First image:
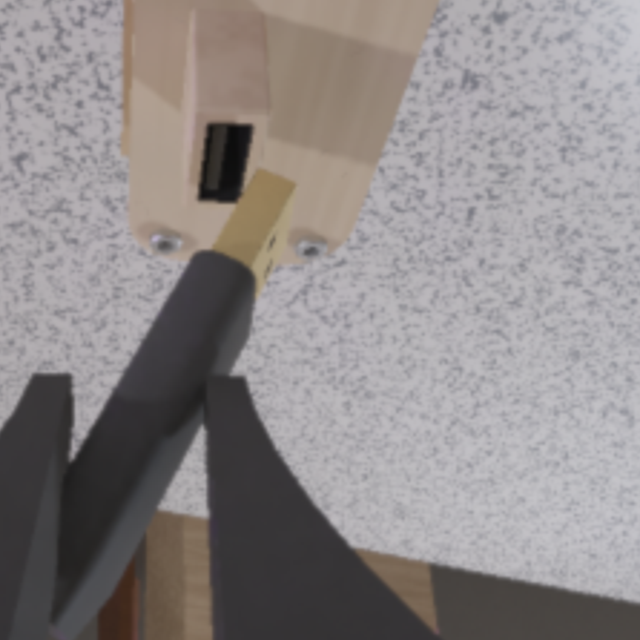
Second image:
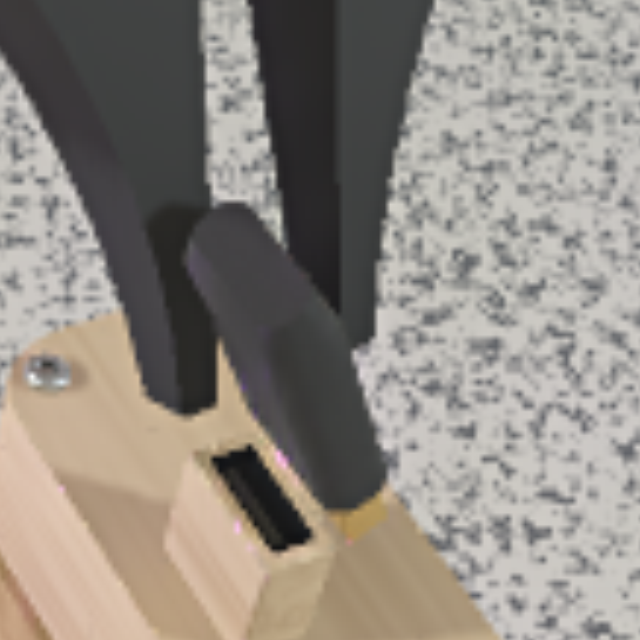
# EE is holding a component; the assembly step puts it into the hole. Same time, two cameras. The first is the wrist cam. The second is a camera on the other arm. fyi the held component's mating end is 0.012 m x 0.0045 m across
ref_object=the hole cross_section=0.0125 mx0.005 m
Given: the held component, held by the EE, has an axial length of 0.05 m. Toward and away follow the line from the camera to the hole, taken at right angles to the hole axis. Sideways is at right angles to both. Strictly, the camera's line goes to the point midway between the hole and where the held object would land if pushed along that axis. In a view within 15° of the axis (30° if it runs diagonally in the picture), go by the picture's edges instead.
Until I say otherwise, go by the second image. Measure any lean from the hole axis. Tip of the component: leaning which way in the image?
Right
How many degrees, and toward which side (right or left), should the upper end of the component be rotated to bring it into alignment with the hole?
14° to the right
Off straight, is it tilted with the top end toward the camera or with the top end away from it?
Top toward
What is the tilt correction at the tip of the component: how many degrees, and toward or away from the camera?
24° toward the camera
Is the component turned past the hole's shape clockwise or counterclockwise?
counterclockwise
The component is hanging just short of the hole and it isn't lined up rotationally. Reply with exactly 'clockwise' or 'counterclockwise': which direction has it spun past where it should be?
counterclockwise
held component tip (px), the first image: (273, 207)
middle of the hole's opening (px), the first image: (224, 165)
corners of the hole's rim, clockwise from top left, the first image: (206, 121), (255, 123), (240, 204), (196, 202)
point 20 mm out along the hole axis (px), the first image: (229, 323)
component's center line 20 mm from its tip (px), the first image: (190, 356)
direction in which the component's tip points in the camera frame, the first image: [0.46, -0.82, 0.35]
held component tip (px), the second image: (334, 482)
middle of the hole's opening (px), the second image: (262, 498)
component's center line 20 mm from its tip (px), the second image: (304, 405)
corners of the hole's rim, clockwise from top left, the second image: (207, 459), (251, 444), (317, 539), (273, 555)
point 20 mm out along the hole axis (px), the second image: (306, 361)
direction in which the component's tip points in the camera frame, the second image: [0.31, 0.29, 0.90]
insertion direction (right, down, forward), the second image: [-0.06, 0.57, 0.82]
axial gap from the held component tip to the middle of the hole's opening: 3.2 mm
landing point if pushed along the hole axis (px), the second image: (326, 503)
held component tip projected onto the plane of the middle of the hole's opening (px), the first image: (271, 185)
